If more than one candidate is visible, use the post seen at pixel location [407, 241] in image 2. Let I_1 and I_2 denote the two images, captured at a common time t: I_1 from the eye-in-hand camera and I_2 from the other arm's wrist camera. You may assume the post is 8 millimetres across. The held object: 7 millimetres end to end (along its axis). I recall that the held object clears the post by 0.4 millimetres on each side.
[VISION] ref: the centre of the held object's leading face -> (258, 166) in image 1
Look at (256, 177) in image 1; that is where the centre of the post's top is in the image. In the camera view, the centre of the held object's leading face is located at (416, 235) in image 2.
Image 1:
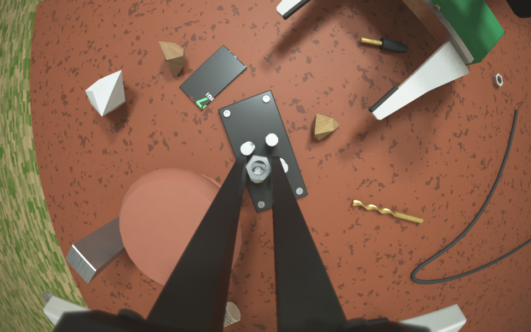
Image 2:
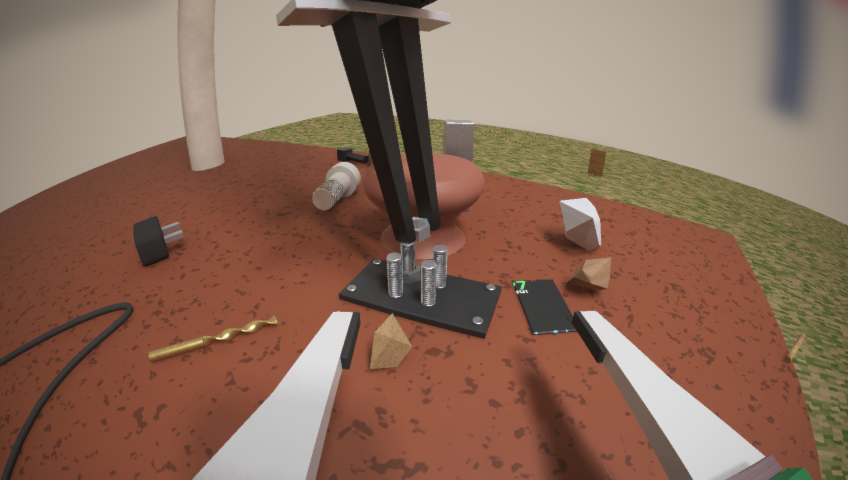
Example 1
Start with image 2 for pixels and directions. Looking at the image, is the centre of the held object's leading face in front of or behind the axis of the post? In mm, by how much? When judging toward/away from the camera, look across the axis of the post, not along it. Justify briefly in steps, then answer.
Leading end at (416, 235), post at (407, 241)
Gap along the axis ≈ 6.7 mm
Pushed straight on, it lands at (416, 246)
Its miss has a component of 5.3 px toward the viewer
Scale that way ≈ 0.91 px/mm
Offset = 5.3 / 0.91 = 5.8 mm
Final answer: In front, 5.8 mm
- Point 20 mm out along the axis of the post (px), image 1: (255, 183)
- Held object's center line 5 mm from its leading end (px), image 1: (258, 167)
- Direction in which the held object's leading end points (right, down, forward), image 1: [-0.10, -0.13, 0.99]
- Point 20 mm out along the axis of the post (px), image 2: (407, 207)
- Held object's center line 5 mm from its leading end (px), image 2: (416, 227)
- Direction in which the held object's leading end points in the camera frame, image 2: [0.06, 0.84, 0.54]
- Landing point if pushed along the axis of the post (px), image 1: (258, 165)
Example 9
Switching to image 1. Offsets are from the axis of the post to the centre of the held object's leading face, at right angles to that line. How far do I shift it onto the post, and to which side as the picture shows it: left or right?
1.0 mm to the left
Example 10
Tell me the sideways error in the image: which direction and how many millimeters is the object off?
Right, 1.0 mm
